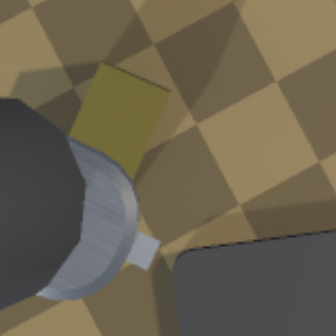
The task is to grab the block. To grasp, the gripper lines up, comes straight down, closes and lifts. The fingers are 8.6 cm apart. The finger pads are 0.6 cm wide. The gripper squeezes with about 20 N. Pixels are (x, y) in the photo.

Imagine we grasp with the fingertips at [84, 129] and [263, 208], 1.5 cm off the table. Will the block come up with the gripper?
No.
